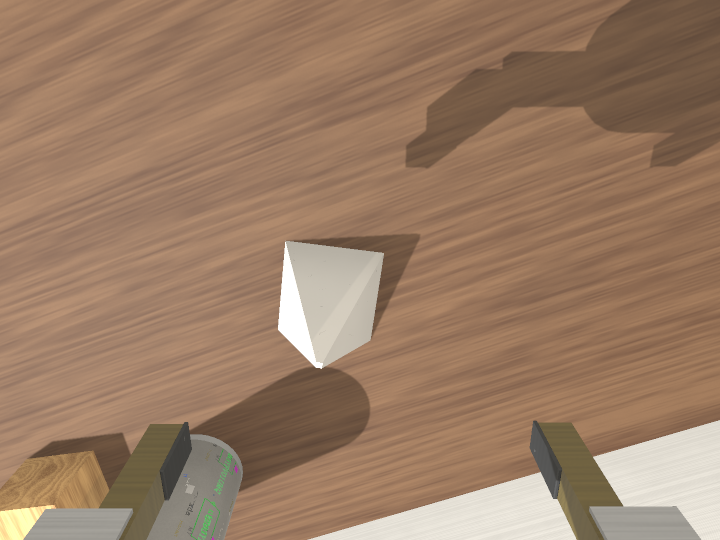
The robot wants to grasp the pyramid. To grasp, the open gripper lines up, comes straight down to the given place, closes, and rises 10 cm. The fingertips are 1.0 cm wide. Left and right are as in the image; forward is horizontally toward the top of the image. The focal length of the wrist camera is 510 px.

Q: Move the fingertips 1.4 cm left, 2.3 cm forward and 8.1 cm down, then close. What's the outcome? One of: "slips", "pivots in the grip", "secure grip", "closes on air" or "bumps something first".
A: closes on air
